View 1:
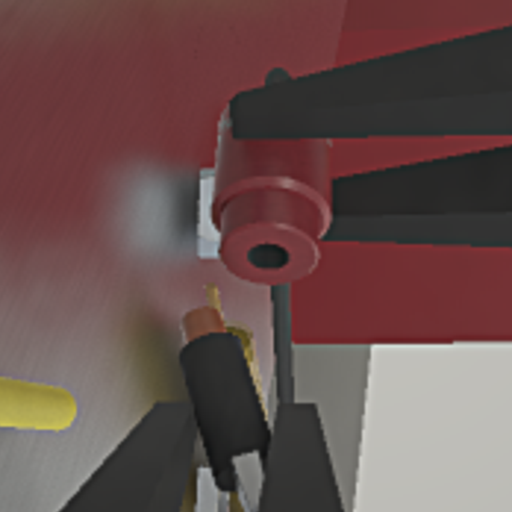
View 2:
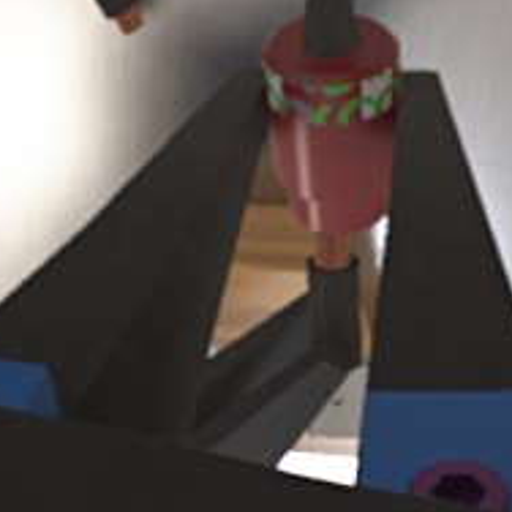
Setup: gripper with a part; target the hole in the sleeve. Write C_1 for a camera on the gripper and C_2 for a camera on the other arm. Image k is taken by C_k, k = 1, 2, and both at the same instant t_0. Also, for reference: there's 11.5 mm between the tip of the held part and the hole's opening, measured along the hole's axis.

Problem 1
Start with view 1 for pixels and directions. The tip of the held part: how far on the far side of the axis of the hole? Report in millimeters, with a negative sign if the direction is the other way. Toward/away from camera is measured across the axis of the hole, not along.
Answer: -1.7

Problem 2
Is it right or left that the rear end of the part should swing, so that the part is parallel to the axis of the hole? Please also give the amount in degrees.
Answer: left, 18 degrees
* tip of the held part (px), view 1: (200, 319)
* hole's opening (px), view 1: (268, 256)
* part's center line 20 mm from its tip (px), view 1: (244, 462)
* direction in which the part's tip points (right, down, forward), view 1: [-0.31, -0.72, 0.62]
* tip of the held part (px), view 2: (331, 231)
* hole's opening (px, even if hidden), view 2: (341, 203)
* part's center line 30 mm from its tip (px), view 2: (339, 406)
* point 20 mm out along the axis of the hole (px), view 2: (349, 310)
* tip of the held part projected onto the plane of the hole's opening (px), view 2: (326, 167)
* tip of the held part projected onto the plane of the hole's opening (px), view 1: (207, 243)

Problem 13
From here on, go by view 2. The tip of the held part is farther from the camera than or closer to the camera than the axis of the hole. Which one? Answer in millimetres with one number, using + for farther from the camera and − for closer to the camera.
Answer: 7.8

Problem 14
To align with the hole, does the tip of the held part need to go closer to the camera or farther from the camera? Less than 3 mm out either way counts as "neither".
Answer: closer

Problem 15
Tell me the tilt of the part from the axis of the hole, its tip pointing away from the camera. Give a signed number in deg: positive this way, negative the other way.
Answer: 18

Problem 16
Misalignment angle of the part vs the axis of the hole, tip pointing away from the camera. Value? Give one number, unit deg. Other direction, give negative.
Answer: 18
